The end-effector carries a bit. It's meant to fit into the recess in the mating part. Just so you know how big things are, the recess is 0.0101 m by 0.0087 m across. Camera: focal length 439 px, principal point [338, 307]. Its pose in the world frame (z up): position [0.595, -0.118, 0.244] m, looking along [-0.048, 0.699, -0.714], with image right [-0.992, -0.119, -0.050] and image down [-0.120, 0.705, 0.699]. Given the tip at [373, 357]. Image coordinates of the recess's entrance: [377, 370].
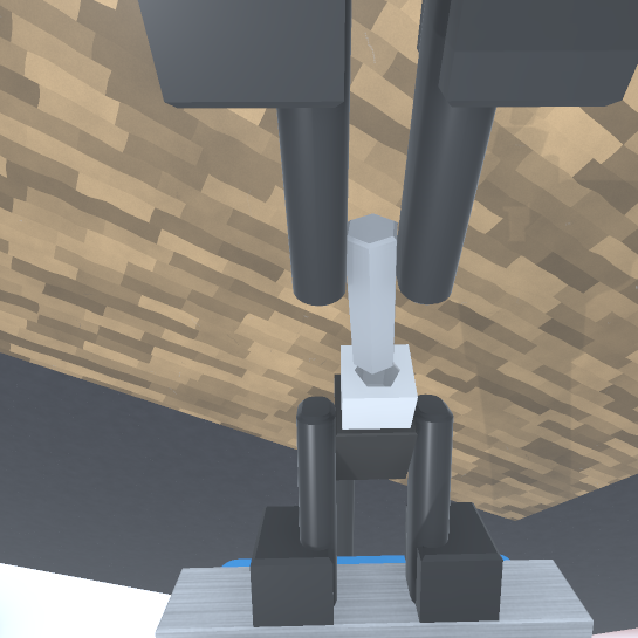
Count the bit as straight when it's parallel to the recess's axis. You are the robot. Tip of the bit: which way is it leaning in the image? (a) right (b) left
a
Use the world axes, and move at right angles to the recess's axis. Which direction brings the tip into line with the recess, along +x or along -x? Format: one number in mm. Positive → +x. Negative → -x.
-0.9
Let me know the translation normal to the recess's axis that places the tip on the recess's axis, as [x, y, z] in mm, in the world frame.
[-0.9, -0.1, 1.8]
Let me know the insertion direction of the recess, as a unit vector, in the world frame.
[-0.11, 0.99, -0.02]
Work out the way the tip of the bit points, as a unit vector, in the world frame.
[-0.19, 0.98, -0.02]
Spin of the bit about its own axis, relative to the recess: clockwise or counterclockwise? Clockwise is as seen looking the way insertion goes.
counterclockwise
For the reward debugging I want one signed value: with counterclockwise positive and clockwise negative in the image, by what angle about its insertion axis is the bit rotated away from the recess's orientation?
21°
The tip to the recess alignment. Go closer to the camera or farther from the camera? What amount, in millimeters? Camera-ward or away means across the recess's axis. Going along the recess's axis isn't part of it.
closer, 1.7 mm
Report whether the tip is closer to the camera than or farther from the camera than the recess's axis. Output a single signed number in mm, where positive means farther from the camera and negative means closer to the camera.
+1.7
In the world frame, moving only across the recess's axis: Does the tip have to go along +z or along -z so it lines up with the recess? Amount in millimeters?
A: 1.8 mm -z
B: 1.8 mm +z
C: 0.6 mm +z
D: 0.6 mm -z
B
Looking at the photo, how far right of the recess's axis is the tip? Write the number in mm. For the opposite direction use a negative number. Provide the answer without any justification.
-1.1
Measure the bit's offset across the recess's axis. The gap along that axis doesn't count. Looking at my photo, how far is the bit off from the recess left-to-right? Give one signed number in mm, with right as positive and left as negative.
-1.1 mm
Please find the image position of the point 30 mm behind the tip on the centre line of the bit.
[371, 248]
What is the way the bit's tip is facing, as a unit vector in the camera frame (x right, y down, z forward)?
[0.07, 0.70, 0.71]
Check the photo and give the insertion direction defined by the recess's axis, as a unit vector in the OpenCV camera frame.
[0.00, 0.70, 0.71]
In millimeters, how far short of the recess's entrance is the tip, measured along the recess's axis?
2.0 mm
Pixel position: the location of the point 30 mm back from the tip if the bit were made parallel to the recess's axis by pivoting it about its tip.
[384, 248]
